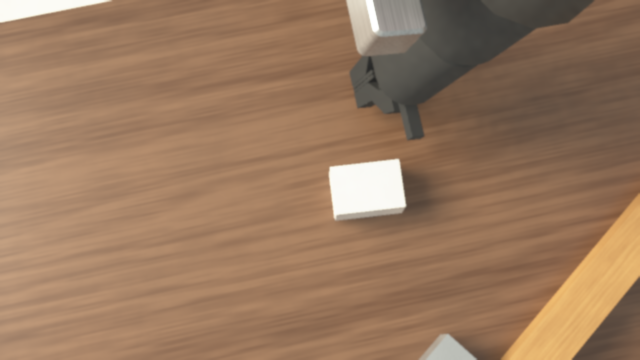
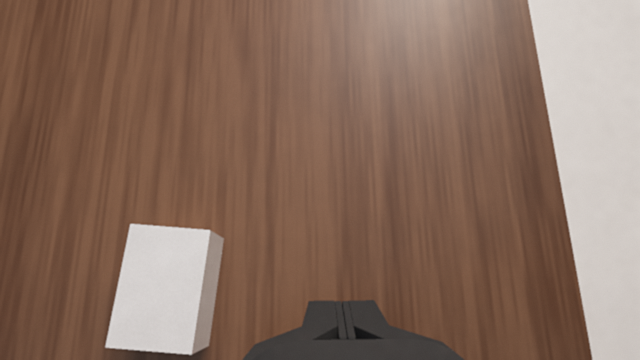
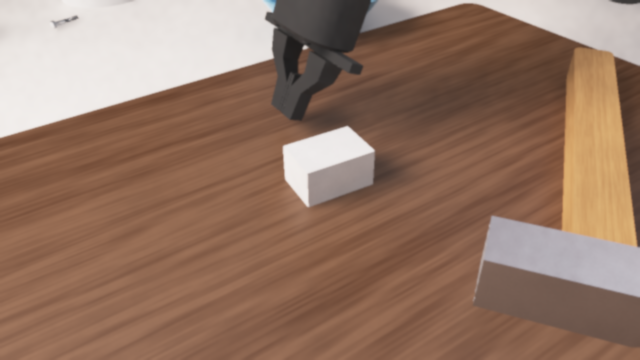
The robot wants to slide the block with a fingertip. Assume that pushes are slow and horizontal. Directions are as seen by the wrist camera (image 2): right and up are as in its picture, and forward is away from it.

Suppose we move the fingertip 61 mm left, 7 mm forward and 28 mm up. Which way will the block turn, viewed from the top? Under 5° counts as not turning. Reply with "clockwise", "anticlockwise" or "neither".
anticlockwise

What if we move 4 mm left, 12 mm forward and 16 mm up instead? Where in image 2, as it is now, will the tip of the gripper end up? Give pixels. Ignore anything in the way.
[329, 261]
